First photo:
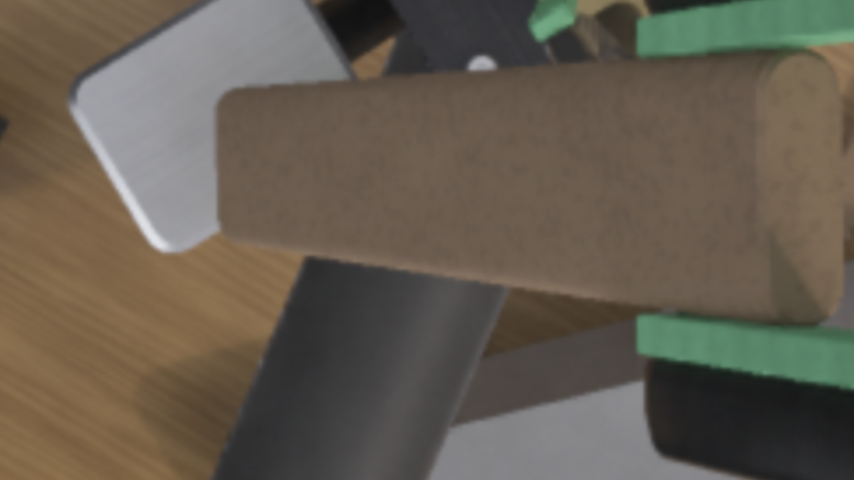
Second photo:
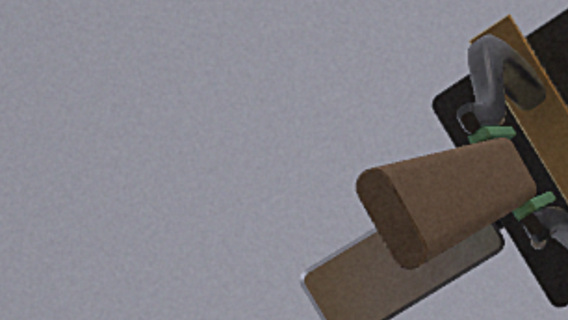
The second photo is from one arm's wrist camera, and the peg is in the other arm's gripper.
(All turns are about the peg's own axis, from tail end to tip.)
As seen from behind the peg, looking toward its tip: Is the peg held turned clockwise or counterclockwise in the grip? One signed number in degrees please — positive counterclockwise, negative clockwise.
2.4
